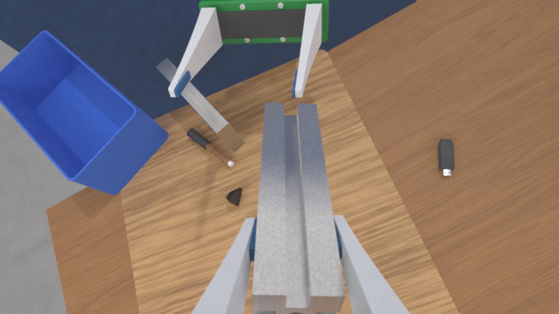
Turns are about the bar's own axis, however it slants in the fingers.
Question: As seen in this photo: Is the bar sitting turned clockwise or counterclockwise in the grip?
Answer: clockwise

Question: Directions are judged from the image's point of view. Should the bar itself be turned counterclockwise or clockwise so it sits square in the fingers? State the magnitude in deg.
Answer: counterclockwise, 4.9°

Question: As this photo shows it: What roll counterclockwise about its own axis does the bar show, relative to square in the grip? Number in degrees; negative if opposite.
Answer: -4.9
